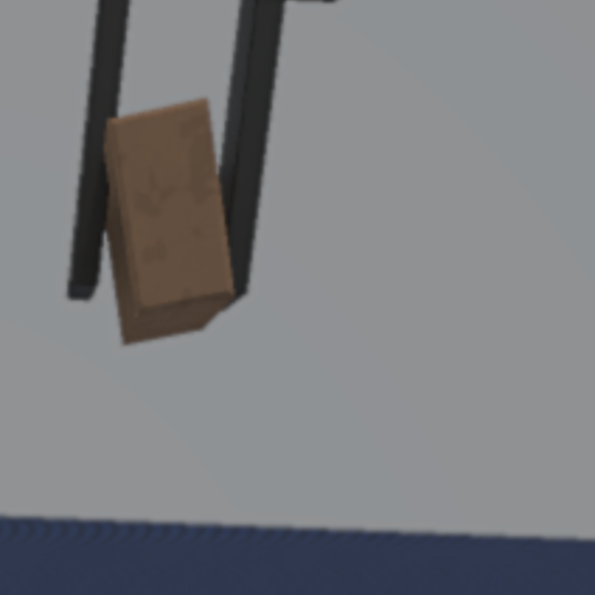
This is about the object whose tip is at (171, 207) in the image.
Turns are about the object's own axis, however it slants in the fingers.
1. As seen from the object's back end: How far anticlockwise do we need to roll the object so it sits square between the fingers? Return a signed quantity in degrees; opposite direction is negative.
15
